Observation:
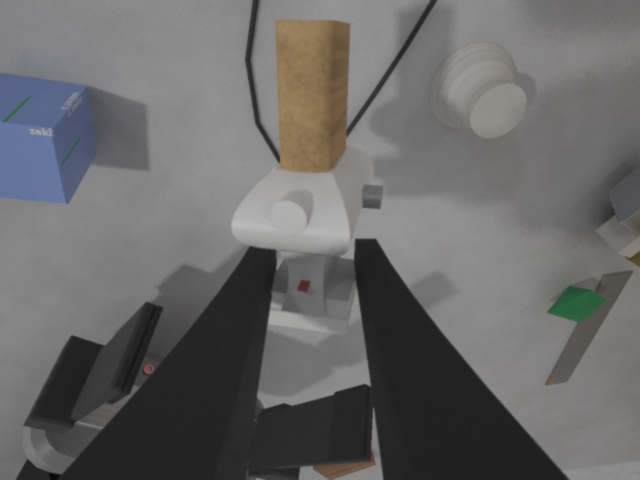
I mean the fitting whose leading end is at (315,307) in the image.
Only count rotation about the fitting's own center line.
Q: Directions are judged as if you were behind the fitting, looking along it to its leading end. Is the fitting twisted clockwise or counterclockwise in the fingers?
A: clockwise
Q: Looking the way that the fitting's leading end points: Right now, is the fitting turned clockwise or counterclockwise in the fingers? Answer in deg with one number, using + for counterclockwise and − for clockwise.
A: -12
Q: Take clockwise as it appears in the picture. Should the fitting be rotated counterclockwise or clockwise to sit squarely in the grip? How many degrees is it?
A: 12° counterclockwise
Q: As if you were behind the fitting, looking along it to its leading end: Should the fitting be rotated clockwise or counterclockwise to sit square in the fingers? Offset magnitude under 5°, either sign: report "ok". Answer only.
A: counterclockwise
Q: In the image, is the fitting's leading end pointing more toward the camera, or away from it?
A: away
